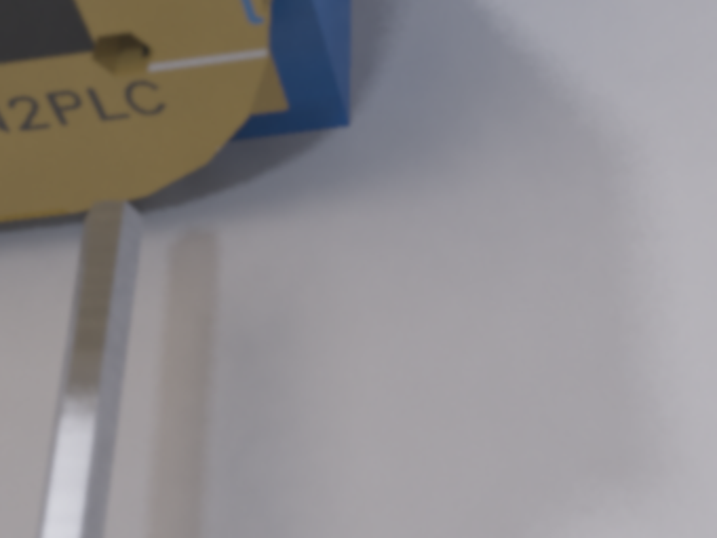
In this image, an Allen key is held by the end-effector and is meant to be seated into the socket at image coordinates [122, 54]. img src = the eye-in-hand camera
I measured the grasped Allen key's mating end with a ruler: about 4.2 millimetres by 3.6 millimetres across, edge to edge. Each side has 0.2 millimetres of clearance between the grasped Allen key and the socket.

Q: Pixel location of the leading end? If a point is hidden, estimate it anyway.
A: [114, 216]
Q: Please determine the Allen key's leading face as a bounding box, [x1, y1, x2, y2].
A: [86, 198, 143, 233]
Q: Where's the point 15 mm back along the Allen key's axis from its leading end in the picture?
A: [90, 391]
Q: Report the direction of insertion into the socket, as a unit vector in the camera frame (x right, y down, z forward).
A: [0.00, -0.85, 0.52]
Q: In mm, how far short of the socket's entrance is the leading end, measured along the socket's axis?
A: 8.1 mm
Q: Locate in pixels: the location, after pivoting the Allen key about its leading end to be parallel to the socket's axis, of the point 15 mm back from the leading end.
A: [95, 399]
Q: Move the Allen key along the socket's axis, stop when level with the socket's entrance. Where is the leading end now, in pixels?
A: [124, 127]
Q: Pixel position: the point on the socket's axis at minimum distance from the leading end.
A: [112, 145]
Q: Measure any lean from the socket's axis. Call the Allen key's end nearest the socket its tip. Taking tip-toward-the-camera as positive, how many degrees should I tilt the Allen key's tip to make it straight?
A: 3 degrees
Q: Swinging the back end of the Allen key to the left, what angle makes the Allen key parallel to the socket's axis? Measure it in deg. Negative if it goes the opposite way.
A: -1
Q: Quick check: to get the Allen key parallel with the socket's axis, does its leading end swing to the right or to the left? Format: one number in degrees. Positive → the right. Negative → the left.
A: -1
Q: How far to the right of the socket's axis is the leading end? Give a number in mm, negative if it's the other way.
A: 0.6
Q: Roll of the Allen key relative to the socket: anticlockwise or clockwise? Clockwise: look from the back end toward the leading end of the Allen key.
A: Clockwise
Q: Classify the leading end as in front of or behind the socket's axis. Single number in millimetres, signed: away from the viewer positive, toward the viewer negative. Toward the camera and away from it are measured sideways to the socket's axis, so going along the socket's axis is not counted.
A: 7.3
